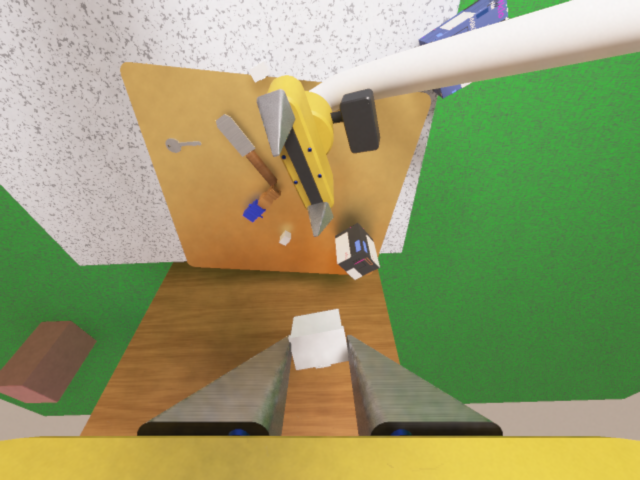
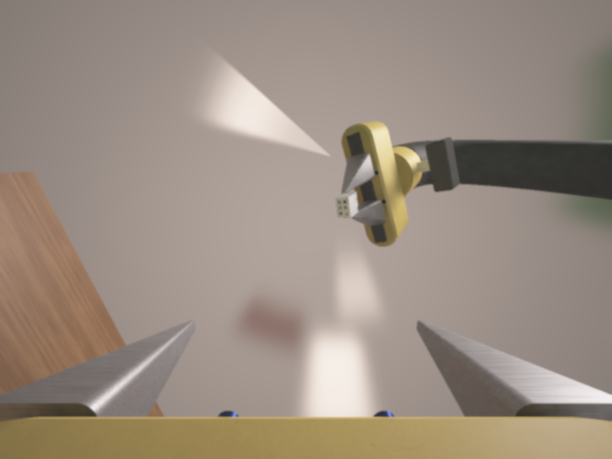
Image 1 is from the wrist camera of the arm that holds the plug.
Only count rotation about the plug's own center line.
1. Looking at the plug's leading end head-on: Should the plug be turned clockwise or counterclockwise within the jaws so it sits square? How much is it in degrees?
counterclockwise, 11 deg
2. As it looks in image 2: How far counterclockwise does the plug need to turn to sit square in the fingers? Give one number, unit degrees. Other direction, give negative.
11
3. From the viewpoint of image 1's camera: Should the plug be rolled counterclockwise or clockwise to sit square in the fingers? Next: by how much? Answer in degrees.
clockwise, 11 deg
